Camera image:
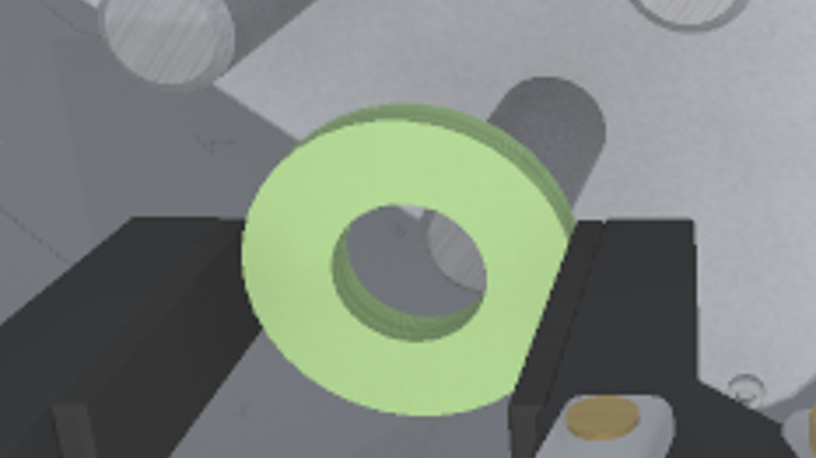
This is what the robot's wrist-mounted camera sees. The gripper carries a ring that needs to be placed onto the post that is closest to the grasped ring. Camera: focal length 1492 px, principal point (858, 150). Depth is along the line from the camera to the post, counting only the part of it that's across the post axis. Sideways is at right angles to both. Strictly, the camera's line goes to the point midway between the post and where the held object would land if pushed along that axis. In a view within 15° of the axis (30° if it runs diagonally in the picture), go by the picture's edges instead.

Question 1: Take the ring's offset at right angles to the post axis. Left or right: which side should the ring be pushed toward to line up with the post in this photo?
right
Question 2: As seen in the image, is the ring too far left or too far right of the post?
Too far left
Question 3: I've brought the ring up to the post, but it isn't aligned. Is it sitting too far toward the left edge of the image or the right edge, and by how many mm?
The left edge, 3.9 mm
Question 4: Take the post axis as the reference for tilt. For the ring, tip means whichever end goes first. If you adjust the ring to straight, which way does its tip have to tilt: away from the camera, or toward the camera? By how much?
Toward the camera, 3 degrees
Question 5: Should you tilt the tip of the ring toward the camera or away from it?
toward
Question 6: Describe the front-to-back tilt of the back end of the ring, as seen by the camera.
Leaning toward the camera
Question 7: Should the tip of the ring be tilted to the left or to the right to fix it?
The tip should be tilted to the right.
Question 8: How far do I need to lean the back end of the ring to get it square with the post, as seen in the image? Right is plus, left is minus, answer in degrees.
-2°
